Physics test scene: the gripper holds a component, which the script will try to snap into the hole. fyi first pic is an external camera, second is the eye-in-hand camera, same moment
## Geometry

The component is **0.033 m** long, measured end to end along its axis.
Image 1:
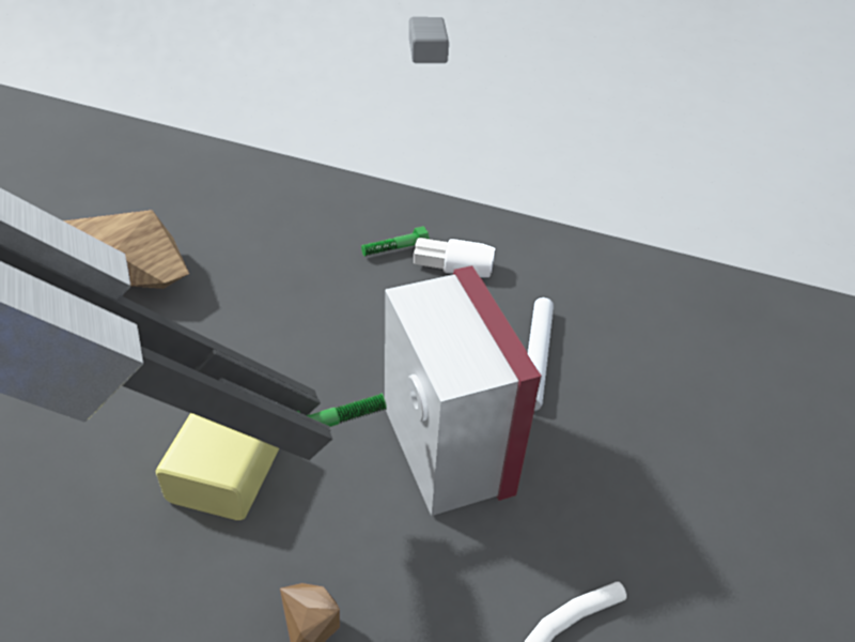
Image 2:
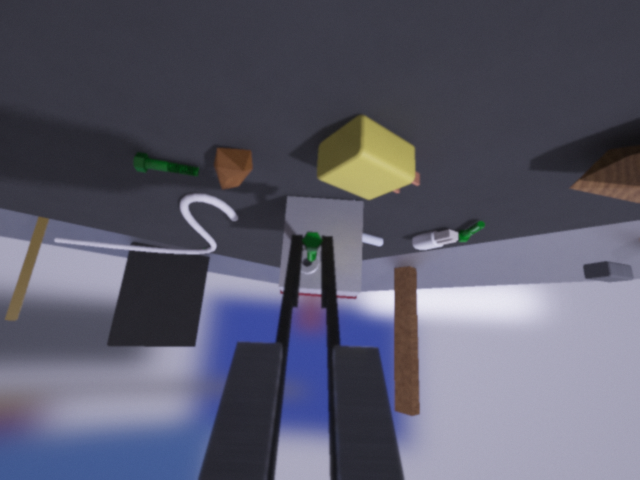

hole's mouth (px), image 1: [414, 398]
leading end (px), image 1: [384, 401]
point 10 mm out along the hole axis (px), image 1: [385, 406]
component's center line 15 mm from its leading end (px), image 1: [341, 414]
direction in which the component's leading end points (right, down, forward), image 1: [0.93, -0.26, 0.25]
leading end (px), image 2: [311, 257]
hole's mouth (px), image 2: [307, 261]
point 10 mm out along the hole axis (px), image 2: [307, 258]
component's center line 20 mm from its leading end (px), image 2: [312, 247]
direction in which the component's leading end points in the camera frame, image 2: [0.00, 0.31, 0.95]
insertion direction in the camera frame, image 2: [-0.01, 0.26, 0.96]
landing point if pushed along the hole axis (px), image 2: [311, 260]
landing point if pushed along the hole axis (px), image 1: [411, 394]

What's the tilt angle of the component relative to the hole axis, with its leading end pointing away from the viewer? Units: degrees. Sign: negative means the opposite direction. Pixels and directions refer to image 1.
-2

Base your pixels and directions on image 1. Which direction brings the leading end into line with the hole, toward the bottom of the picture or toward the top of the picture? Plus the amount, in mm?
down, 1.6 mm

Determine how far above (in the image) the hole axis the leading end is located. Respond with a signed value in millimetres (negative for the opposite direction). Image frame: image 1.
1.6

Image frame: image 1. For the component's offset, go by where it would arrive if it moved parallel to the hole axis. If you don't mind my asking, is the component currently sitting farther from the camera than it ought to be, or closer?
farther

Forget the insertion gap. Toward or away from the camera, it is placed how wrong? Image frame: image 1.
Too far away from the camera

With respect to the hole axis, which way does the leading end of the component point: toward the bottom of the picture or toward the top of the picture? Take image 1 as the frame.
up

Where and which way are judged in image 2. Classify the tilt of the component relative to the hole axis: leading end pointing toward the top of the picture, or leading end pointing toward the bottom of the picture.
down

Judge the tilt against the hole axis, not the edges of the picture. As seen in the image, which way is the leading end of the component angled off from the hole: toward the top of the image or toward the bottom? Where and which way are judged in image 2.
bottom

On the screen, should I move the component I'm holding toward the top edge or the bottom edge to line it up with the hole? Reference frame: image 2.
bottom

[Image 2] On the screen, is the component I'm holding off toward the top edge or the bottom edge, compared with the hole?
top
